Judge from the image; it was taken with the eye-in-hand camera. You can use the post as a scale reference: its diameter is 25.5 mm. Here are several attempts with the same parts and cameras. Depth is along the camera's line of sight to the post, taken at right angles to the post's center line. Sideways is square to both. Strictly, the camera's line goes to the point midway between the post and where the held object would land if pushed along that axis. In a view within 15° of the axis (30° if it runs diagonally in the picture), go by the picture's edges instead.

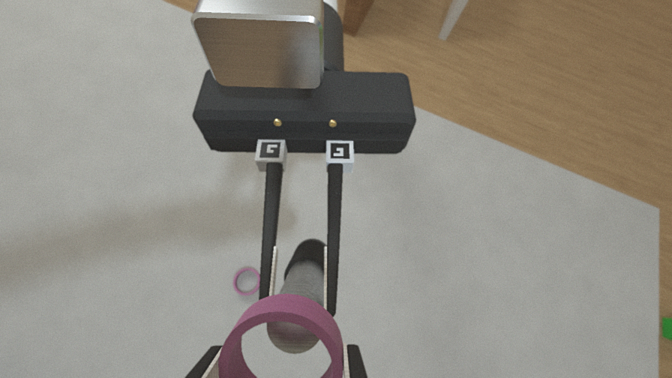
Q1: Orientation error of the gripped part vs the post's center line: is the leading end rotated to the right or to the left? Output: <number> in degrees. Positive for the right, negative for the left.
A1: 1

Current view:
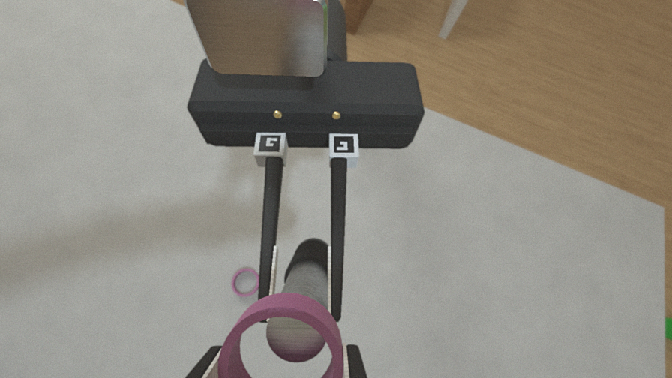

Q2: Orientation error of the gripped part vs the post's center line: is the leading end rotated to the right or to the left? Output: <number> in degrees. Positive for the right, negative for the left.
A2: 0

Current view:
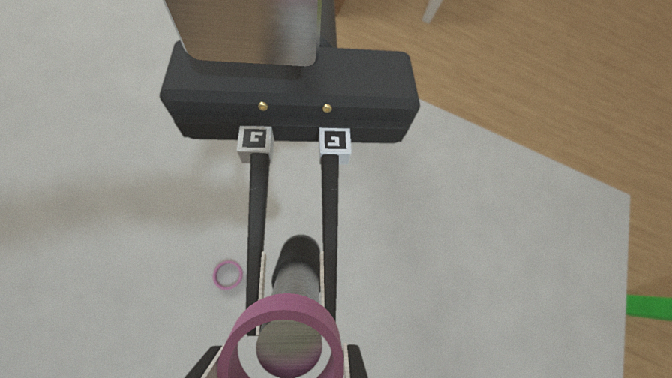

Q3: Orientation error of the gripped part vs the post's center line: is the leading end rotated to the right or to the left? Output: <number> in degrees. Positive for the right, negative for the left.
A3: 0

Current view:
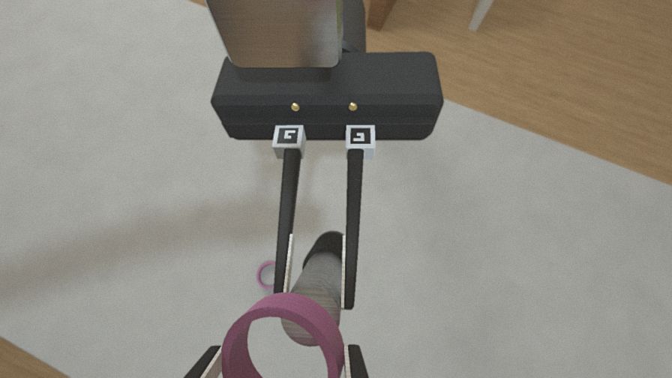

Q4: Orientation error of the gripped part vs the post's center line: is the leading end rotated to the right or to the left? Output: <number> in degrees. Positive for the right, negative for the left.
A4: 7

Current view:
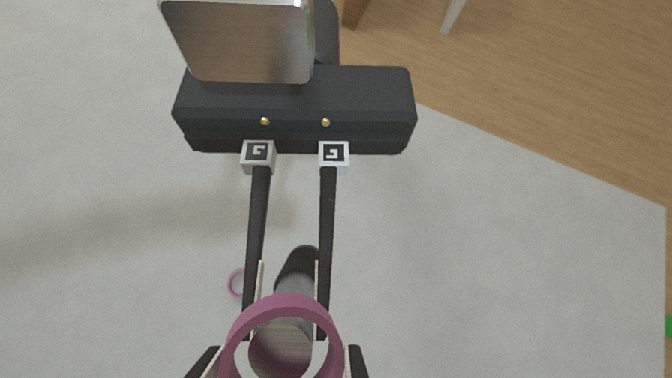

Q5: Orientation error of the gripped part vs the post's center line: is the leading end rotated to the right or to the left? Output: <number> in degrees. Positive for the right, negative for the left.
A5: -11

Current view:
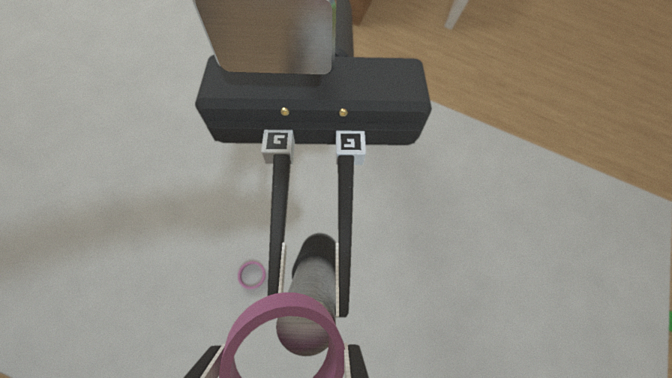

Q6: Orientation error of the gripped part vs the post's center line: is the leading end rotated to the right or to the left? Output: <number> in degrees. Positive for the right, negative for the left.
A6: -13

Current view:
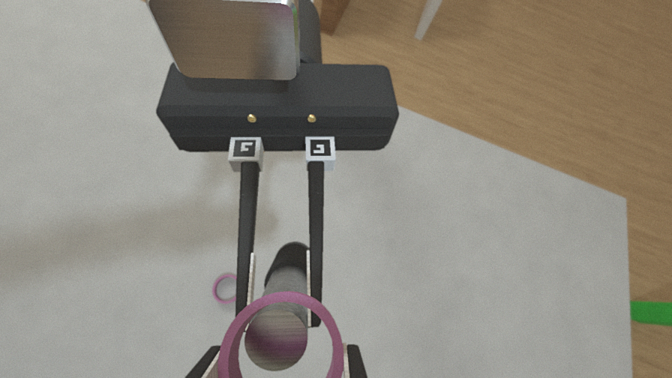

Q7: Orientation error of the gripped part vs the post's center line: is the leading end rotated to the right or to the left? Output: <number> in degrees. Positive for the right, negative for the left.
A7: 5

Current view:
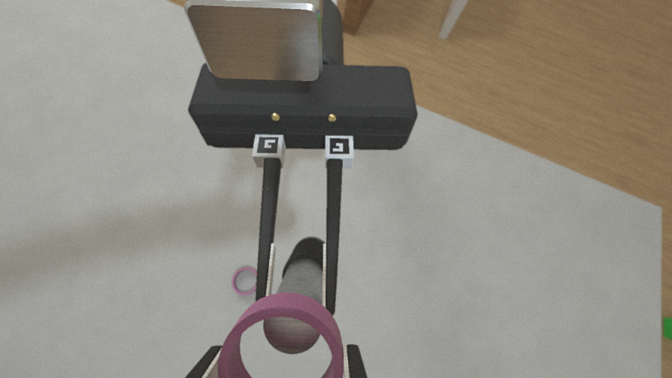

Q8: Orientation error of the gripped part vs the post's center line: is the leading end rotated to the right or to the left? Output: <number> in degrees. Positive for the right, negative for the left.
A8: 0
